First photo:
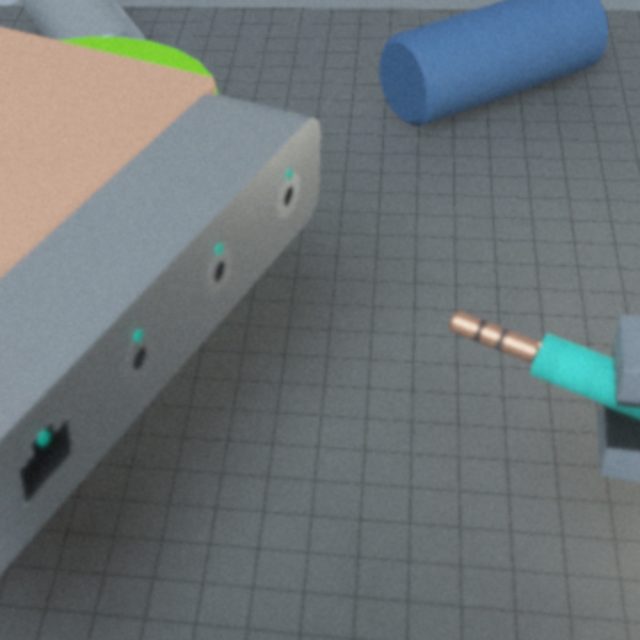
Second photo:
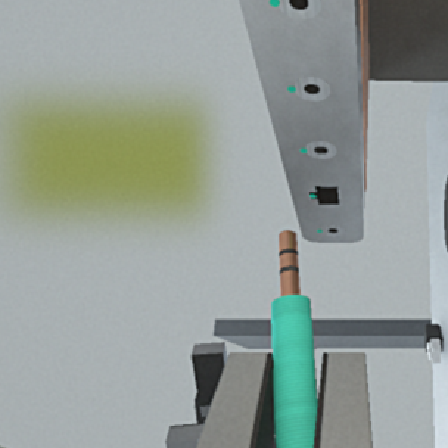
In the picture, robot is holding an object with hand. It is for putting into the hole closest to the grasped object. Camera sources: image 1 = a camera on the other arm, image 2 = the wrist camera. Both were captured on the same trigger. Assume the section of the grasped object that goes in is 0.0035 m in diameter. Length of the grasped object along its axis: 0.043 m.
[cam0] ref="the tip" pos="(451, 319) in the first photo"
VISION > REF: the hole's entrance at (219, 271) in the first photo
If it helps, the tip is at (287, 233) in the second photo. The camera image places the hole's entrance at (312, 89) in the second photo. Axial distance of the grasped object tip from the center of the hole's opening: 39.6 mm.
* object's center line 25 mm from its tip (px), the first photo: (609, 381)
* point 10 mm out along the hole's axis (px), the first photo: (271, 287)
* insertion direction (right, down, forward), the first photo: [-0.84, -0.30, 0.45]
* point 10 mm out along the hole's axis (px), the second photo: (308, 122)
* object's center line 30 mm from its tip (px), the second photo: (295, 397)
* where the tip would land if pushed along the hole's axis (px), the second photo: (304, 77)
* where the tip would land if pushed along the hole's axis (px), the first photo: (231, 252)
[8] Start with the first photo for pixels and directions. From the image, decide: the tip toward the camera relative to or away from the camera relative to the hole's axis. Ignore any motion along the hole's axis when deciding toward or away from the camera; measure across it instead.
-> away
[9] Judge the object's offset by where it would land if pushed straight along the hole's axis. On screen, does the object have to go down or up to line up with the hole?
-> Down
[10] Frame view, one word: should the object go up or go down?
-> down
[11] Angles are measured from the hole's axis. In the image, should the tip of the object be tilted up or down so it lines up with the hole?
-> down
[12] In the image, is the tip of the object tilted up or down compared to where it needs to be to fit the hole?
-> up
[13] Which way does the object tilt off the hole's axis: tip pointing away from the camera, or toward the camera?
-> toward
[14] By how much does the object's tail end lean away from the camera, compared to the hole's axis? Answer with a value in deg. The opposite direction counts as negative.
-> 8
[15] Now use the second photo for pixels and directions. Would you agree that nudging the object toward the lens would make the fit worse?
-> Yes
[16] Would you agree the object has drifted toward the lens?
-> Yes
